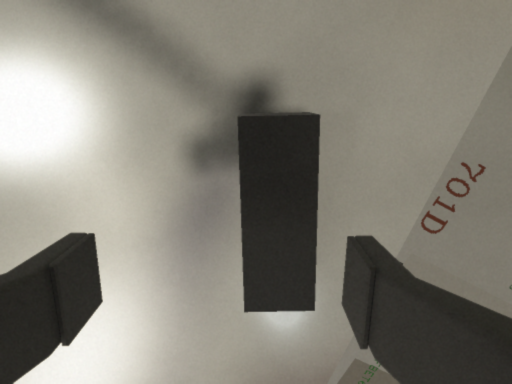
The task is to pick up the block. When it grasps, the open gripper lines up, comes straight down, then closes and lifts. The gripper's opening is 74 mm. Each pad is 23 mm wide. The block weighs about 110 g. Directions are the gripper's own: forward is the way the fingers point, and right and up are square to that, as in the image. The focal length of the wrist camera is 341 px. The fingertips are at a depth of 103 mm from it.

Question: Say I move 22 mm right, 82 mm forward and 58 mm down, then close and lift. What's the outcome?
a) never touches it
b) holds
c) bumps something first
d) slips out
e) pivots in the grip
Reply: b

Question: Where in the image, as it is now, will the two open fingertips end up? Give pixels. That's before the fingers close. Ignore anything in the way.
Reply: (210, 292) and (338, 293)

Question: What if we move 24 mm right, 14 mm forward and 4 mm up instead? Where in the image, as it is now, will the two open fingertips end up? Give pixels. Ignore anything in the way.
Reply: (187, 239) and (405, 241)

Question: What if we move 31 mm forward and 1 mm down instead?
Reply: (135, 231) and (324, 233)

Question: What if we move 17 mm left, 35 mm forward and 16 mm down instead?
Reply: (99, 261) and (278, 263)
